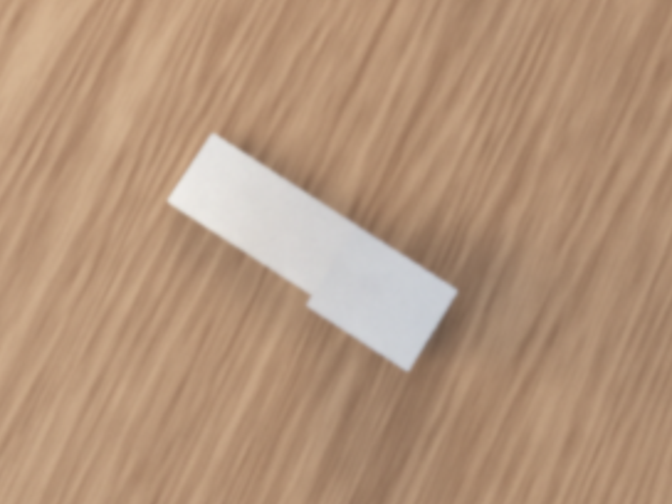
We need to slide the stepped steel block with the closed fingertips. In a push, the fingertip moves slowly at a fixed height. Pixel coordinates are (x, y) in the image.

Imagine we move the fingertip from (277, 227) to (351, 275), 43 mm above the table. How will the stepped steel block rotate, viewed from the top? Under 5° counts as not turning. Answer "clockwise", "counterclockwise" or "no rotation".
no rotation
